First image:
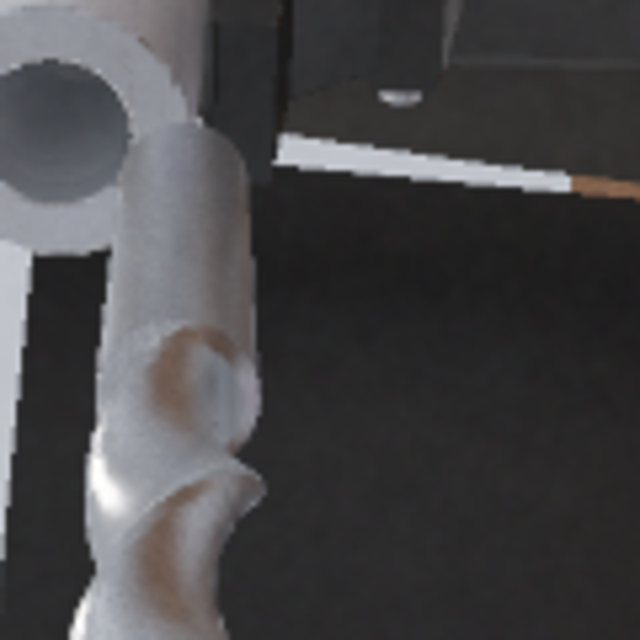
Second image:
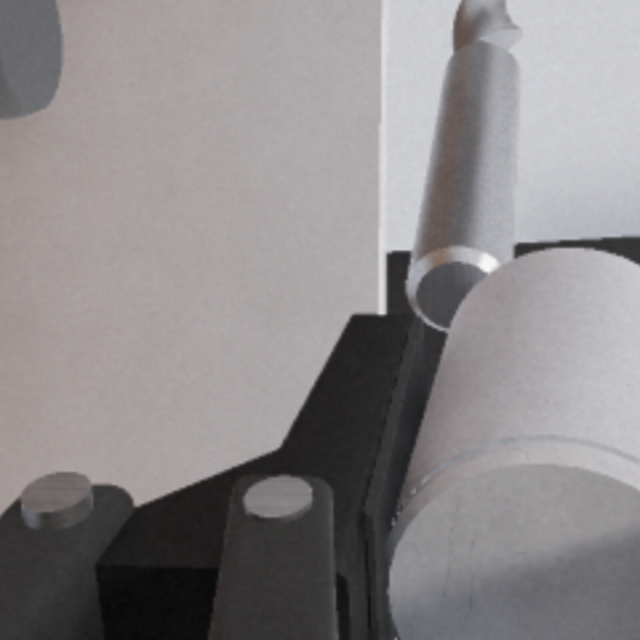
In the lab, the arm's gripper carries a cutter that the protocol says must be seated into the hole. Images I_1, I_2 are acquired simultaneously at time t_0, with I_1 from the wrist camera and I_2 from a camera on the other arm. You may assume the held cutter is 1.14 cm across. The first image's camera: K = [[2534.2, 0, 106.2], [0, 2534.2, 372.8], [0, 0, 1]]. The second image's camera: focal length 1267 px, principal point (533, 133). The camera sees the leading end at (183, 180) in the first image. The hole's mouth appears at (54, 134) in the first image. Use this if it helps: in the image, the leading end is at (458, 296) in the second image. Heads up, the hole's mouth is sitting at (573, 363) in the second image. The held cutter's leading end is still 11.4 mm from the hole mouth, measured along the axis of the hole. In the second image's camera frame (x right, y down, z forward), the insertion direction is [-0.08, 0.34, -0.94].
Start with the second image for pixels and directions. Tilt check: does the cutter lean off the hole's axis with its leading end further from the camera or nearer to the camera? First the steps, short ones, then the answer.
Leading end at (458, 296)
50 mm back along its center line: (481, 93)
If it were straight, that would be at (505, 139)
The difference has a component of 41.6 px nearer to the camera
At about 6.54 px/mm, that's 41.6 / 6.54 = 6.4 mm
Its tail end leans asin(6.4 / 50) = 7° that way, so its leading end points further from the camera
Final answer: further

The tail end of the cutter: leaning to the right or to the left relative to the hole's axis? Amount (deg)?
5° left
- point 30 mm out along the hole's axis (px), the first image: (9, 272)
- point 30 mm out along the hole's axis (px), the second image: (586, 237)
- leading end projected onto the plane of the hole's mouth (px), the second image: (442, 349)
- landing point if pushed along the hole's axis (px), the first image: (193, 131)
